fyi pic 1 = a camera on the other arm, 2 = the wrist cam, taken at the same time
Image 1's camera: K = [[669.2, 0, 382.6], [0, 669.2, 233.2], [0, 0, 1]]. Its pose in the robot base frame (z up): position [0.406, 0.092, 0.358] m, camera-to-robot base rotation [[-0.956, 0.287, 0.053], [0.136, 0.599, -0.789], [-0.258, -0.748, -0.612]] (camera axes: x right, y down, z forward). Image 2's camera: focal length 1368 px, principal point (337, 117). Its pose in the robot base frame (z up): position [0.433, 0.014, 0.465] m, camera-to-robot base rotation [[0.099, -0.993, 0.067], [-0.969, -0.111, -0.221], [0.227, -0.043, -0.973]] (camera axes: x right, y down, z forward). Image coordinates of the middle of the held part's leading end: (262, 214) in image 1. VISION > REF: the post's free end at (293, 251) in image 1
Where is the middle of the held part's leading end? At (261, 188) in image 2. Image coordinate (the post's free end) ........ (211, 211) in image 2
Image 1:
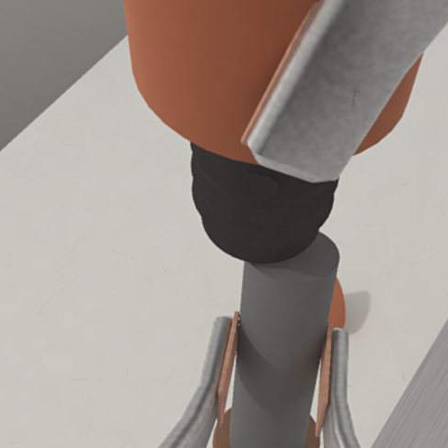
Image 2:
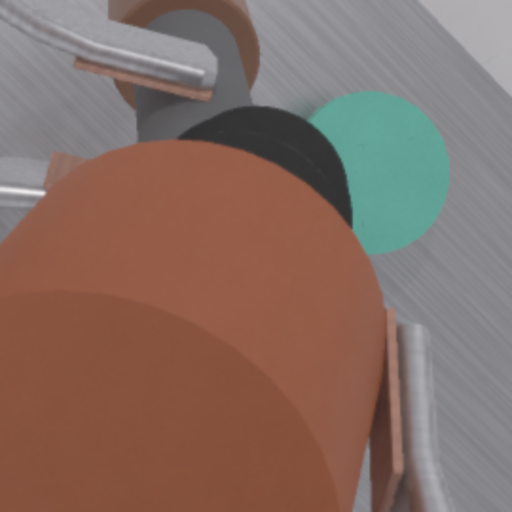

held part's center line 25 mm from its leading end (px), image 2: (220, 269)
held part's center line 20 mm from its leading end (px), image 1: (268, 146)
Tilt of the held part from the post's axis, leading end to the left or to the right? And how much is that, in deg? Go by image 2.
16° right
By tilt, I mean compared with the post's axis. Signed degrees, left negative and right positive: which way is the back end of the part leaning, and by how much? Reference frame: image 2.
-16°
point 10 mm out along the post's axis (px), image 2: (217, 246)
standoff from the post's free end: 4.5 mm
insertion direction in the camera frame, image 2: [-0.16, -0.39, 0.90]
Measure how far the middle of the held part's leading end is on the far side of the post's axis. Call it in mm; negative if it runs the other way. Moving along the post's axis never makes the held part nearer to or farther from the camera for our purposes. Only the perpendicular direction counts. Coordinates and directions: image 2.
-4.2
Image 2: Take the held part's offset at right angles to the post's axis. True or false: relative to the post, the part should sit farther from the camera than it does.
True
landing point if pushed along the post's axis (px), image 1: (260, 233)
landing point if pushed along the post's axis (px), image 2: (258, 173)
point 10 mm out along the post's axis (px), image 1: (298, 210)
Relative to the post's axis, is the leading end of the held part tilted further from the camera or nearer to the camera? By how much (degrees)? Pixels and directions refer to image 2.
7° further
